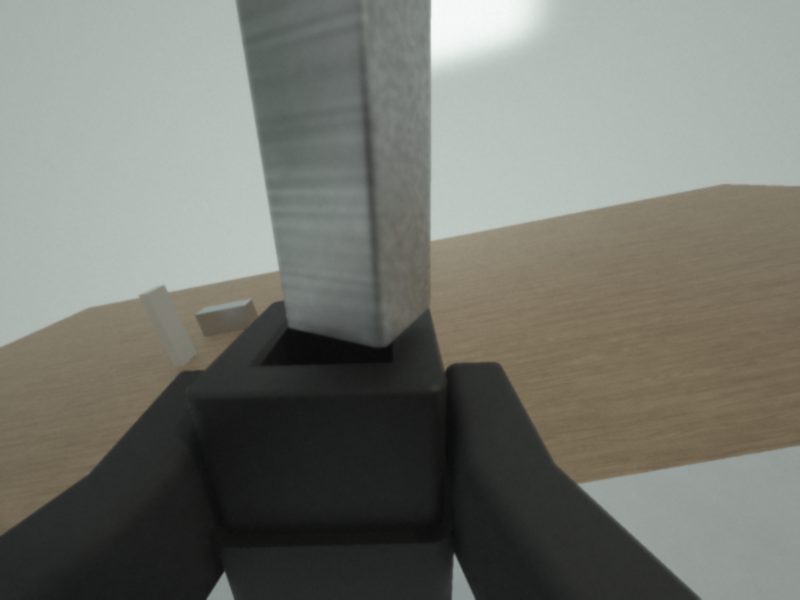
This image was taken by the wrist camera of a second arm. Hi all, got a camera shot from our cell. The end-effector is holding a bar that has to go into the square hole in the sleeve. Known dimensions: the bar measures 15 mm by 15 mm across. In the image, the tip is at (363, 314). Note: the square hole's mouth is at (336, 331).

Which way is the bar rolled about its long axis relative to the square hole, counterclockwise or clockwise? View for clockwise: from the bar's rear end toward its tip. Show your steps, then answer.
Across its tip, its midline runs from (321, 307) to (411, 323)
Matched to the square hole, that would run from (310, 316) to (416, 313)
So it's rolled about 27° clockwise
Final answer: Clockwise
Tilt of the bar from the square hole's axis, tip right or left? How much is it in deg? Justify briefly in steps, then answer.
Tip at (363, 314)
30 mm back along its center line: (344, 61)
If it were straight, that would be at (344, 61)
The difference has a component of 0.0 px right
At about 9.24 px/mm, that's 0.0 / 9.24 = 0.0 mm
Its rear end leans asin(0.0 / 30) = 0° that way
Final answer: 0 deg
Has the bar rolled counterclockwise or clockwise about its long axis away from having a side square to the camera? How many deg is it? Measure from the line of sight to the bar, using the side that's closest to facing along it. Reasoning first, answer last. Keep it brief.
Across its tip, its midline runs from (321, 307) to (411, 323)
Square to the camera, that would run from (309, 318) to (415, 310)
So it's rolled about 34° clockwise
Final answer: 34 deg clockwise
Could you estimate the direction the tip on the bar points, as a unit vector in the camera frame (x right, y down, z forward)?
[0.03, 0.94, 0.35]
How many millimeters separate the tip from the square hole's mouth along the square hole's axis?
2.4 mm
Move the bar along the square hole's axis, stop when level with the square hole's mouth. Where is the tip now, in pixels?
(364, 330)
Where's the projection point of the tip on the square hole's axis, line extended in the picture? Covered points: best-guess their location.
(334, 316)
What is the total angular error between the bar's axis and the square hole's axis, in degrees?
0
